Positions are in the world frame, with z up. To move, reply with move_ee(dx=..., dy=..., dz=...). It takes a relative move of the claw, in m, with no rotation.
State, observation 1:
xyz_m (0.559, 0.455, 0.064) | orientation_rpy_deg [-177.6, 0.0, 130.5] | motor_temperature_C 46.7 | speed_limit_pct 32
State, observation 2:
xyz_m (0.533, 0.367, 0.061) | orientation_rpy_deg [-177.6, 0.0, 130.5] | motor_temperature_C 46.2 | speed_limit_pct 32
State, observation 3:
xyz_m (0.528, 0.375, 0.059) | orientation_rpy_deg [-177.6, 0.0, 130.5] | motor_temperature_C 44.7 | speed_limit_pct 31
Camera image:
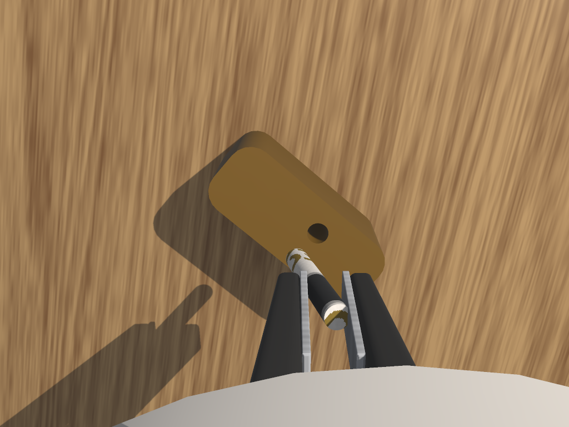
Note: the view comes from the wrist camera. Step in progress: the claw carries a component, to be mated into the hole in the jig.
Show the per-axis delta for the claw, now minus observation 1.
(-0.031, -0.080, -0.005)
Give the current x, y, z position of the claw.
(0.528, 0.375, 0.059)
